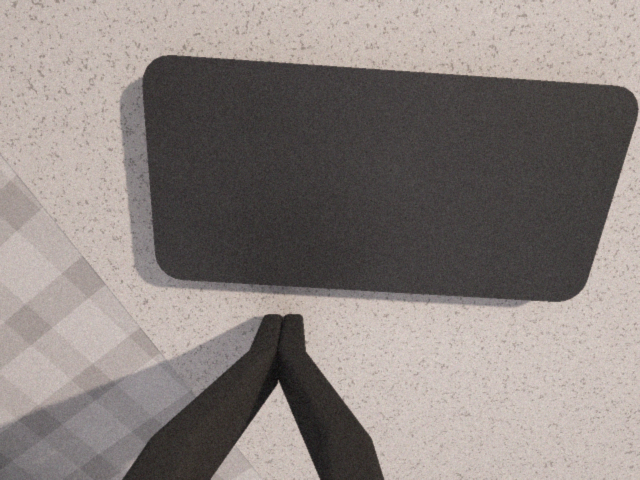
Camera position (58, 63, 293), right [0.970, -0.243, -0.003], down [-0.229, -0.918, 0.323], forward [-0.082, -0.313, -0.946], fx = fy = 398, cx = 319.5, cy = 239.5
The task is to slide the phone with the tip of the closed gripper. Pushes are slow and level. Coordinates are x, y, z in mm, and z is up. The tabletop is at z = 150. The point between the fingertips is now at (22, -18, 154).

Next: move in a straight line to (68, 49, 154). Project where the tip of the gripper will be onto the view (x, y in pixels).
(359, 136)

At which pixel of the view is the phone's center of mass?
(380, 188)

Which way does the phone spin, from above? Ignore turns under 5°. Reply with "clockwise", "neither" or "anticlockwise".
clockwise

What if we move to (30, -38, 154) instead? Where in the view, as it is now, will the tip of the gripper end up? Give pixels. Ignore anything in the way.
(314, 369)

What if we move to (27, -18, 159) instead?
(294, 336)

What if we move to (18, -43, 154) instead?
(290, 384)

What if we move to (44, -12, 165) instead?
(333, 323)
